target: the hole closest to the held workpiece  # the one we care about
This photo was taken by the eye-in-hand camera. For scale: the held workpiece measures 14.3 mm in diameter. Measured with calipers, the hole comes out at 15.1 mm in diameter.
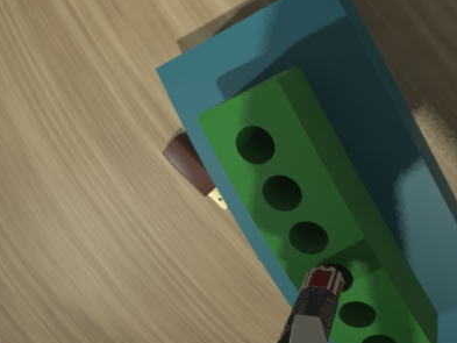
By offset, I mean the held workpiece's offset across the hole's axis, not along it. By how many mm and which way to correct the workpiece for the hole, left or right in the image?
3 mm right
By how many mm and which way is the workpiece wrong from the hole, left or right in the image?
3 mm left
